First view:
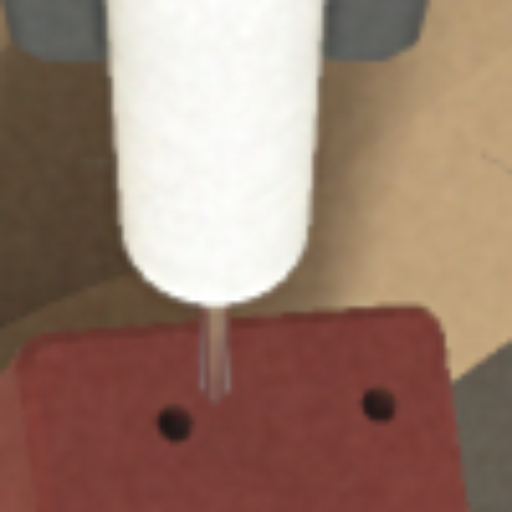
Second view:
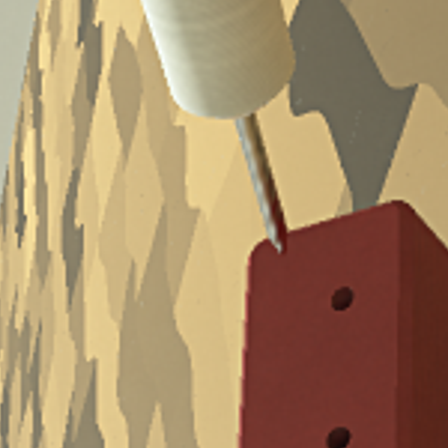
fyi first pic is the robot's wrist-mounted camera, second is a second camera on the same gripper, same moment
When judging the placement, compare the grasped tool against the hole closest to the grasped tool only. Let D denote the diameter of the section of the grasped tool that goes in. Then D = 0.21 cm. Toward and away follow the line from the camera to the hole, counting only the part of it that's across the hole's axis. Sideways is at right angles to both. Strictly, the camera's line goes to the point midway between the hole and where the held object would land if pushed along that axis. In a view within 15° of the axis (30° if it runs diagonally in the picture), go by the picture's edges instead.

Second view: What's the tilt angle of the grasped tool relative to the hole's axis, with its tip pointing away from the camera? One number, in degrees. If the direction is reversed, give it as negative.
1.4
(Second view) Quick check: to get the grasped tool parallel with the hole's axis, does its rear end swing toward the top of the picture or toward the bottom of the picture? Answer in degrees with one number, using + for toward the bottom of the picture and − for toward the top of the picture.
21.5
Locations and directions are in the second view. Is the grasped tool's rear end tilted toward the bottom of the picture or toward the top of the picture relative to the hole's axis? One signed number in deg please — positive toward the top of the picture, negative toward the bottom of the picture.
21.5
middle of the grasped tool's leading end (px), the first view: [215, 406]
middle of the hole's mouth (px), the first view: [175, 423]
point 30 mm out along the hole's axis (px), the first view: [301, 312]
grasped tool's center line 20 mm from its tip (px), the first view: [215, 241]
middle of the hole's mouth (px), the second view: [342, 298]
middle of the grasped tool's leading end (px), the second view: [284, 254]
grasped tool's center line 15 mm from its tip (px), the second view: [250, 138]
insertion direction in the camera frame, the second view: [0.55, 0.30, 0.78]
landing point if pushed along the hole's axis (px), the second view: [333, 301]
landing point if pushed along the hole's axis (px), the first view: [177, 438]
